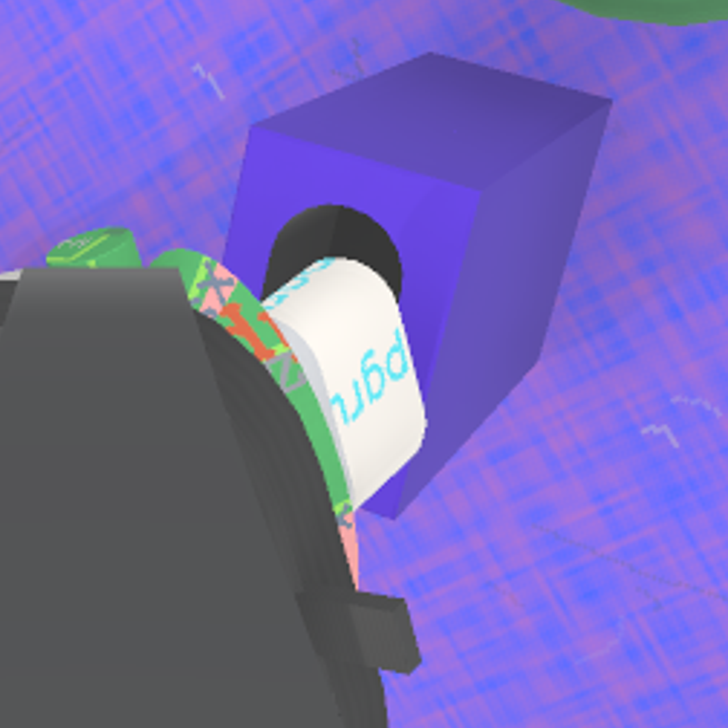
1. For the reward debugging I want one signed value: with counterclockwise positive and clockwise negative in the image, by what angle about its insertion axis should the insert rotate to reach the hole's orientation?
-22°
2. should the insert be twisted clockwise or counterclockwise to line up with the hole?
clockwise
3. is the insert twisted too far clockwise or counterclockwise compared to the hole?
counterclockwise
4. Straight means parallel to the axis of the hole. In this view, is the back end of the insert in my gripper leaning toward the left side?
Yes
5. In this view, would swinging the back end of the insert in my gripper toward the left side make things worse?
Yes
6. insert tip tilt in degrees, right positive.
14
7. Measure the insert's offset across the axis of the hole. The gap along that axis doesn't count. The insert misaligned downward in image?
Yes
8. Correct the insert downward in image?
No
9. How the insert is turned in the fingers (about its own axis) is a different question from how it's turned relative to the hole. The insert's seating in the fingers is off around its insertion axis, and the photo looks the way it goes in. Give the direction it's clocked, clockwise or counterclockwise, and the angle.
counterclockwise, 22°
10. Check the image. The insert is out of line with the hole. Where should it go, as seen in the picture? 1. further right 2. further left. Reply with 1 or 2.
2
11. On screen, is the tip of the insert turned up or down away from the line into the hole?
up
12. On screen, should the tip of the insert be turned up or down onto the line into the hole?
down
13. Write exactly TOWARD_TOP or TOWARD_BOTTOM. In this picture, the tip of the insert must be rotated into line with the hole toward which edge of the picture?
TOWARD_BOTTOM
